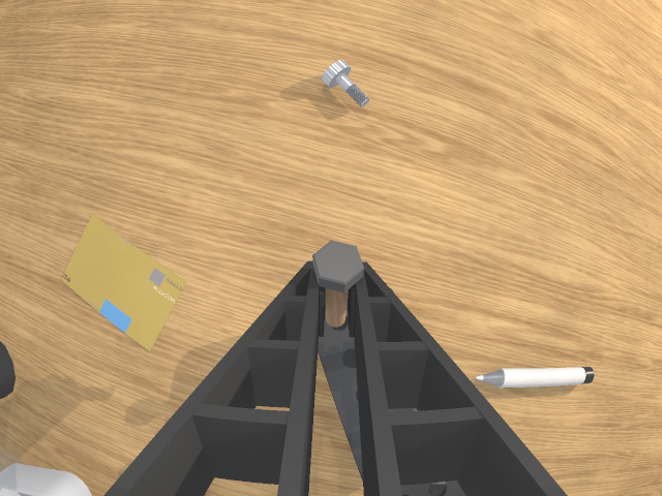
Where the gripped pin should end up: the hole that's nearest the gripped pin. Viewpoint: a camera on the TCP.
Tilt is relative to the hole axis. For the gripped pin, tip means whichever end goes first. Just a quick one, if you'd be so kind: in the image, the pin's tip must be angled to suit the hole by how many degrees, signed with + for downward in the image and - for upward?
-11°

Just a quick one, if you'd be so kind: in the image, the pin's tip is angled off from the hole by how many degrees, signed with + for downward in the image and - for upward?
+11°

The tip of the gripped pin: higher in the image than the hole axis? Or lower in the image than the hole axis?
lower

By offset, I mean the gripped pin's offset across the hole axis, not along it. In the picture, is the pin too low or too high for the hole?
It's too low in the picture.

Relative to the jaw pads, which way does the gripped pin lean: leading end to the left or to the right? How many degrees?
0 deg

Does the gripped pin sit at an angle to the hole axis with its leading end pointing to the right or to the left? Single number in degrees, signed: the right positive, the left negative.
-4

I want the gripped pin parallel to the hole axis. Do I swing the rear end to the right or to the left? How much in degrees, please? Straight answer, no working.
left, 4 deg

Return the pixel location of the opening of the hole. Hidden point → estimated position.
(339, 321)

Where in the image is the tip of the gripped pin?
(335, 317)

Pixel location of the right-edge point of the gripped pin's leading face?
(345, 318)

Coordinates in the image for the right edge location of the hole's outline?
(348, 321)

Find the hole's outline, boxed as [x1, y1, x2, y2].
[330, 312, 348, 330]

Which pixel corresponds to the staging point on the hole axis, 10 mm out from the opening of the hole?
(338, 317)

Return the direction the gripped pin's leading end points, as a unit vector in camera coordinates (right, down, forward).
[0.00, 0.55, 0.84]

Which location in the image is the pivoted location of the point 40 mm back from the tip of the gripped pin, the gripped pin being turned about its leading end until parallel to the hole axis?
(328, 291)

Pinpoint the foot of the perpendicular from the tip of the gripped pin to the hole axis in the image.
(335, 307)

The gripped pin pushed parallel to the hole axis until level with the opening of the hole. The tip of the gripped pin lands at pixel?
(339, 329)
